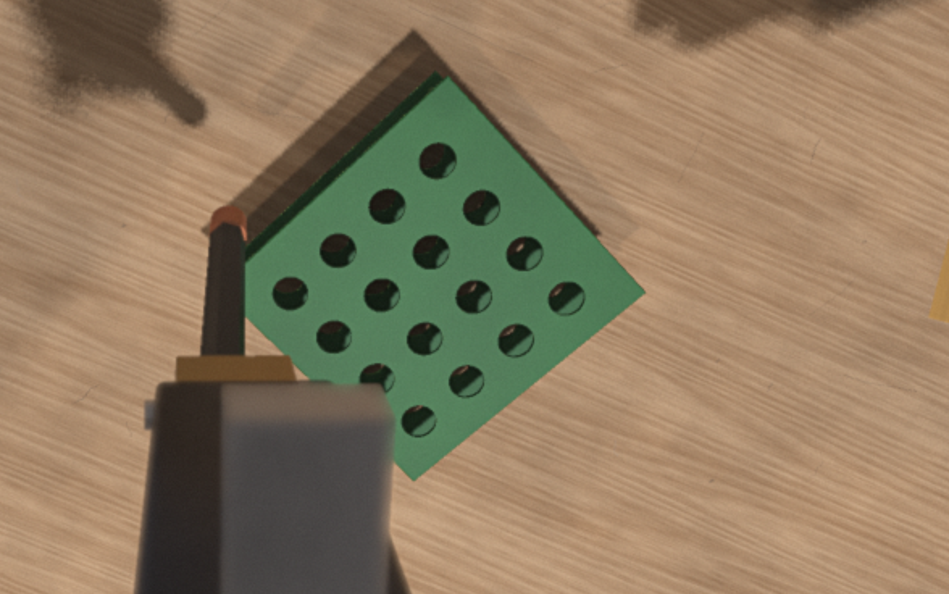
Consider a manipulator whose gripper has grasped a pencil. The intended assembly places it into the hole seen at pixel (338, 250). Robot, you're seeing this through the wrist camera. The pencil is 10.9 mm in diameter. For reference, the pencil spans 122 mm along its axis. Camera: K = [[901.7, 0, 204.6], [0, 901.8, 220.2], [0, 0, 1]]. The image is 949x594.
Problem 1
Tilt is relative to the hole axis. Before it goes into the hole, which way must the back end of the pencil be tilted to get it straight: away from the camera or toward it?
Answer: The back end must be tilted 11° toward the camera.

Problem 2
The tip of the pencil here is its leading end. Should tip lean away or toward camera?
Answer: away

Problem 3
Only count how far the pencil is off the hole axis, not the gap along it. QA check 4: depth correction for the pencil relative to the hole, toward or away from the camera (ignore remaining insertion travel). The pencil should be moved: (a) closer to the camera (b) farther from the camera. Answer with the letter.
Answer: b

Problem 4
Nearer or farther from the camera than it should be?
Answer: nearer

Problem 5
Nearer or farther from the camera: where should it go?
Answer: farther

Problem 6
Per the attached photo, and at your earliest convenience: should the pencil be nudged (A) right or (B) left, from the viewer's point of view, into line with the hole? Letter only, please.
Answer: A

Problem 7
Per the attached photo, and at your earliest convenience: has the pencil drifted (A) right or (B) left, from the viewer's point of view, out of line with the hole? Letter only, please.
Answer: B

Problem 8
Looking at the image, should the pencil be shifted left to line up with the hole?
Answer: No

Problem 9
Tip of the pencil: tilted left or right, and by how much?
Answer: Right by 3°

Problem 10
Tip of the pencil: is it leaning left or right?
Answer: Right.
